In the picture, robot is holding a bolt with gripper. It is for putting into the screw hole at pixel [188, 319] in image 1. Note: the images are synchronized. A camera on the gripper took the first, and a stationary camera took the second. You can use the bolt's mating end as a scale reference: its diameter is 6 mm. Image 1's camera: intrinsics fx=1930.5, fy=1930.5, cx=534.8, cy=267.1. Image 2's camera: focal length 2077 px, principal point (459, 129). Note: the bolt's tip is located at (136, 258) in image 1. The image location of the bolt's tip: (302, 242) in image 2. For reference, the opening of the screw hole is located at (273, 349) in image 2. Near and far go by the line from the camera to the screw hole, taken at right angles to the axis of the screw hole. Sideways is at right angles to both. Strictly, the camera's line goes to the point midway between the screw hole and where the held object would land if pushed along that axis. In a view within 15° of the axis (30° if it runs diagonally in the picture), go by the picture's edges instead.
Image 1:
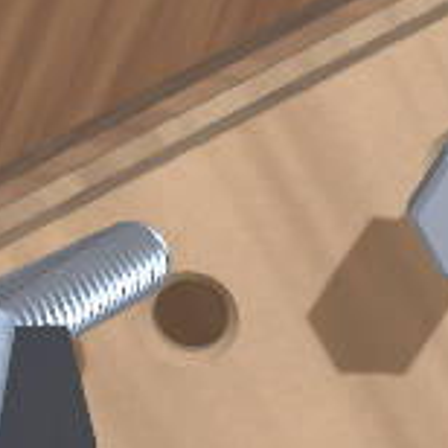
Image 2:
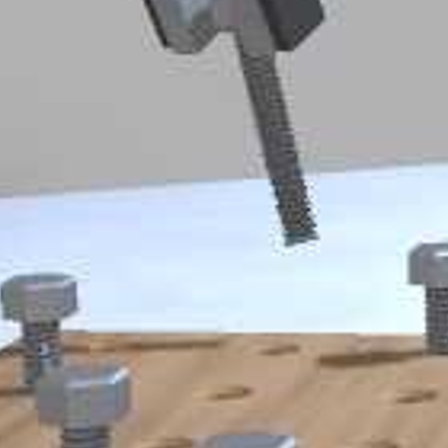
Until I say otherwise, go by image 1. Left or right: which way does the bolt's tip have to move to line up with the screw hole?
right
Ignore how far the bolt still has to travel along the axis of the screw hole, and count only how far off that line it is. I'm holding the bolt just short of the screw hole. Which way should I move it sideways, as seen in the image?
Right.
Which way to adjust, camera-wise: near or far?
Far.
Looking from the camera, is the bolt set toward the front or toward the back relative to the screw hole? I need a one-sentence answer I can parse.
It is set toward the front.
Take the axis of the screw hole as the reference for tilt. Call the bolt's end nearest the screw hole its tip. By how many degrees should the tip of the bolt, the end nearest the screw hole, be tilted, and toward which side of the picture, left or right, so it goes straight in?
17° to the left
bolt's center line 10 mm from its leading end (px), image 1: (71, 291)
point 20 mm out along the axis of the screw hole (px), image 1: (157, 401)
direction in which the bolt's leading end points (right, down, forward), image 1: [0.25, -0.23, 0.94]
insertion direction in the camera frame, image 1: [-0.06, -0.27, 0.96]
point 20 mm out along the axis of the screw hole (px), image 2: (269, 220)
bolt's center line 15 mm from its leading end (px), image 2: (279, 149)
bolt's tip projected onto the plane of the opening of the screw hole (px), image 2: (305, 336)
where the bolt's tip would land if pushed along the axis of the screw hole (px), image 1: (161, 208)
